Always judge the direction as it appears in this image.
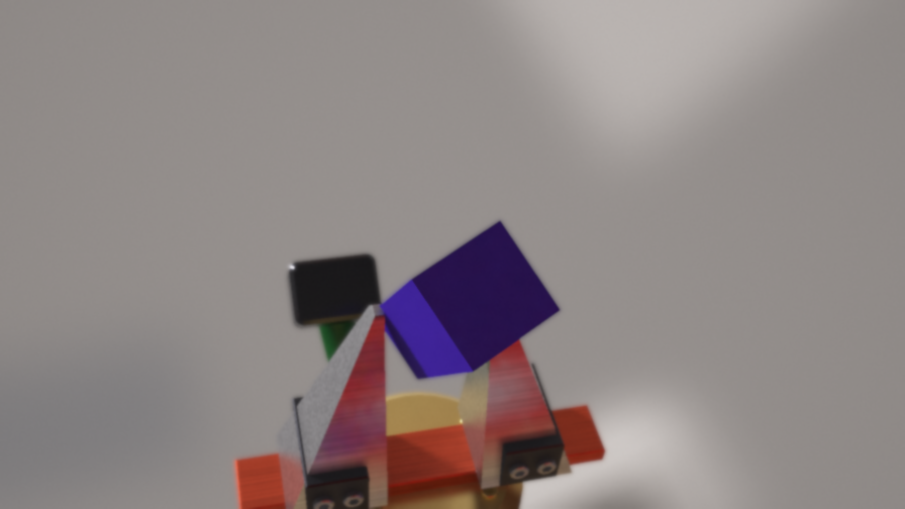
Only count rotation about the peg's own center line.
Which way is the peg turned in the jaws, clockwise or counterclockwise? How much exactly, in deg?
26 deg counterclockwise
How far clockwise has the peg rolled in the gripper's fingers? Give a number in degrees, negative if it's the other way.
-26
